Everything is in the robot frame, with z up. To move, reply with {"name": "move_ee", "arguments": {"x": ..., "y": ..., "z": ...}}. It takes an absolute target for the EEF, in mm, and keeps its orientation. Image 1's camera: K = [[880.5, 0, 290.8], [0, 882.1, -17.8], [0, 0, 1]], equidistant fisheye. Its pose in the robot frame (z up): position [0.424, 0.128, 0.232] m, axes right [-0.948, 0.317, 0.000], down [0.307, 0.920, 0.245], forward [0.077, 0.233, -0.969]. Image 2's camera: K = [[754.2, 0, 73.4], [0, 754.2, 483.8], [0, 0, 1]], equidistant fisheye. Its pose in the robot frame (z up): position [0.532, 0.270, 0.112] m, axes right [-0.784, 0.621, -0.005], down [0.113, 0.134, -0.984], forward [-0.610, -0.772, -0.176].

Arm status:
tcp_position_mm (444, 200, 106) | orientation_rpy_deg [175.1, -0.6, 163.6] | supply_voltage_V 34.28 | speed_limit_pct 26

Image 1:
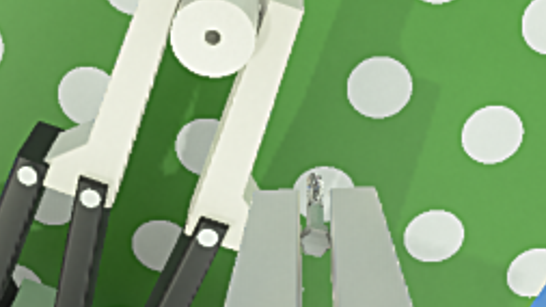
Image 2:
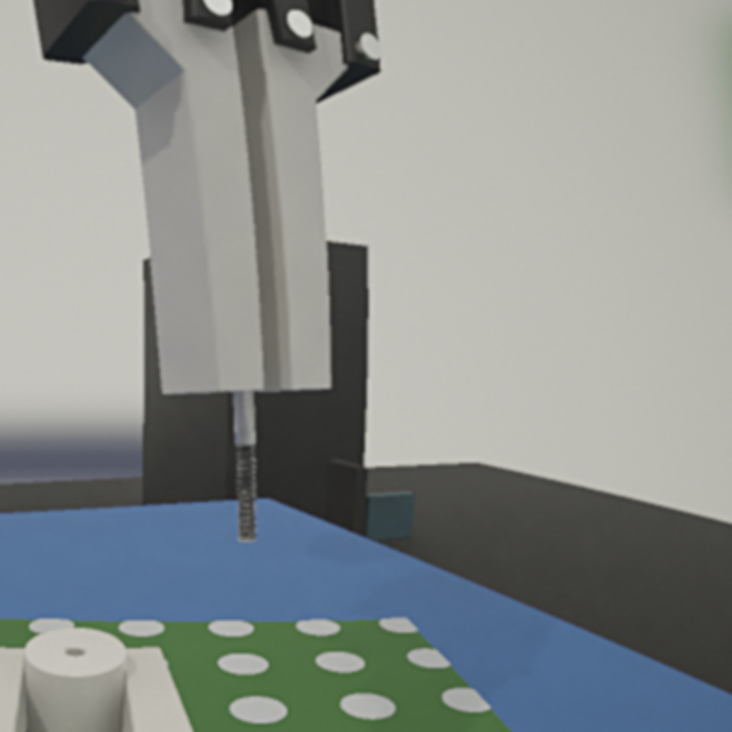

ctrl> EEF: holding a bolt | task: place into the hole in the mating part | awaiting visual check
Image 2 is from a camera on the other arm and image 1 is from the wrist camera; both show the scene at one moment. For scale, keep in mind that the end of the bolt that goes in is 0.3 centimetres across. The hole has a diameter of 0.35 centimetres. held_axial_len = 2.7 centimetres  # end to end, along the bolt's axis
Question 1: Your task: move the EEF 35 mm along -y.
{"name": "move_ee", "arguments": {"x": 444, "y": 165, "z": 106}}
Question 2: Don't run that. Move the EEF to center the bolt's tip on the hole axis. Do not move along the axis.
{"name": "move_ee", "arguments": {"x": 458, "y": 176, "z": 107}}
